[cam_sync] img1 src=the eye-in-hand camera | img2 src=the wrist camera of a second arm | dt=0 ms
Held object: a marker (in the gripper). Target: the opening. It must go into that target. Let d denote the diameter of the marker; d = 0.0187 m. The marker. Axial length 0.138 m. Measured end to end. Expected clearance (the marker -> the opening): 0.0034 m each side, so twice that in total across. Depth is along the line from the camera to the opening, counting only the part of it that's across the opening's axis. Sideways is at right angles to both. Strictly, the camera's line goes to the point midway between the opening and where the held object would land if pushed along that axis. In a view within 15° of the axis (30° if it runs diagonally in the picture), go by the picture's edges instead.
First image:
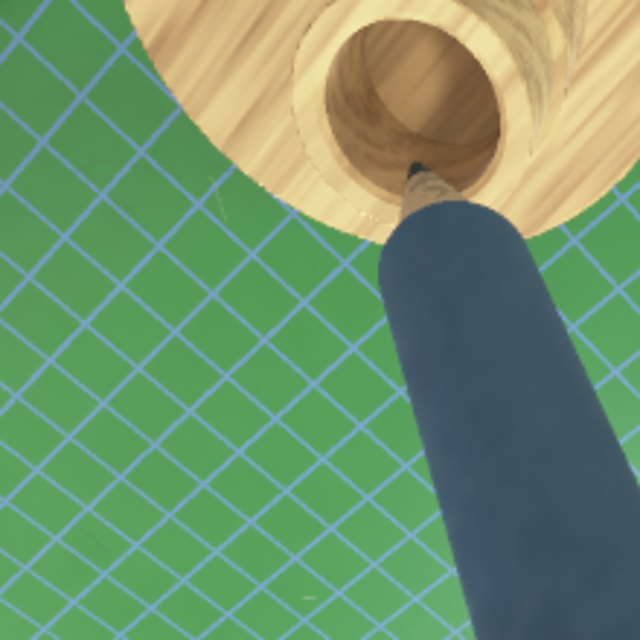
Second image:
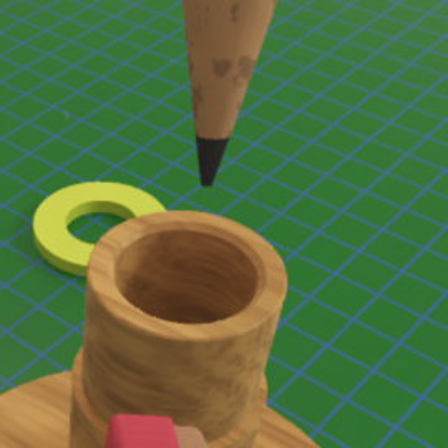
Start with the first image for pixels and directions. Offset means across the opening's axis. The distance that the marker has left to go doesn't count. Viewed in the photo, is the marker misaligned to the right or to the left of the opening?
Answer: Right
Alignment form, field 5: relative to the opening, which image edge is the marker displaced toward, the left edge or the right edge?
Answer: Right edge
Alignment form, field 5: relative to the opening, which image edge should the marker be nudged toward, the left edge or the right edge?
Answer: Left edge
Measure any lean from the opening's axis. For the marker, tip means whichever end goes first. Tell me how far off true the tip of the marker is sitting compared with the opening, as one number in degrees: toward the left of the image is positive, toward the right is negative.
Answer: 17°
